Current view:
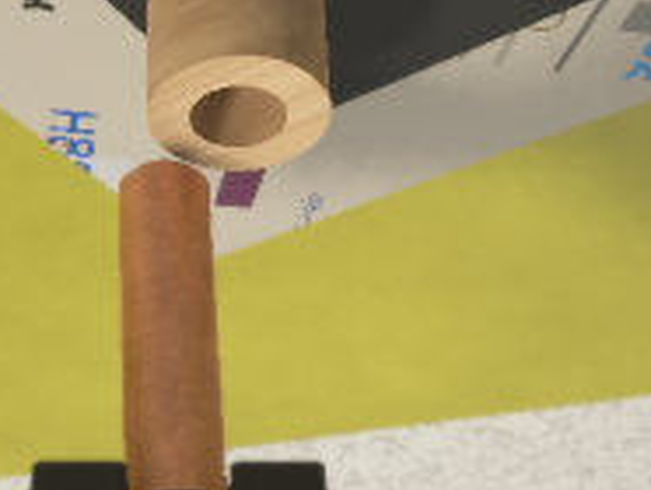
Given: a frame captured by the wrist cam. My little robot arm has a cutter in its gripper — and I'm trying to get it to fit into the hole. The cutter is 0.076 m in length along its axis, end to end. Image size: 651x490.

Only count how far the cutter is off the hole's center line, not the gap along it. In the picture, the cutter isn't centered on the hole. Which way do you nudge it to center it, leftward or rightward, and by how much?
Rightward, 7.1 mm
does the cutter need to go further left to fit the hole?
no
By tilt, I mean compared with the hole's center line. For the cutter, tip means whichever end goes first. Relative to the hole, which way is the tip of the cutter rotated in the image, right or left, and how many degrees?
Left, 2 degrees
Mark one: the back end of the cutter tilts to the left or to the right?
right
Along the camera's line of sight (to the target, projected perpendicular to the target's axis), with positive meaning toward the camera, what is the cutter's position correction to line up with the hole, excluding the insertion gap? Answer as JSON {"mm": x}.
{"mm": 7.5}
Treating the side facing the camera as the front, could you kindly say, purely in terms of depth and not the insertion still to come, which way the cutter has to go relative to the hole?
Toward the front
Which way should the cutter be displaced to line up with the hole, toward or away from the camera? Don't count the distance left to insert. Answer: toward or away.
toward
